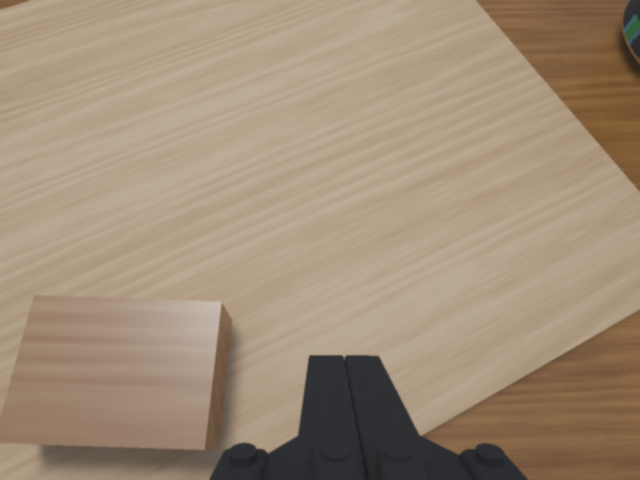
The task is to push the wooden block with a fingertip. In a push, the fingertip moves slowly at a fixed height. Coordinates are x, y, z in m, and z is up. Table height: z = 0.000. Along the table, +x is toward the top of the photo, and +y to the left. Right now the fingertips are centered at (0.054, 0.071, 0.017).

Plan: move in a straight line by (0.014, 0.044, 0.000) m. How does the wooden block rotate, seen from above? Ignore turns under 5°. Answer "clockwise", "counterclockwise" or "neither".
counterclockwise
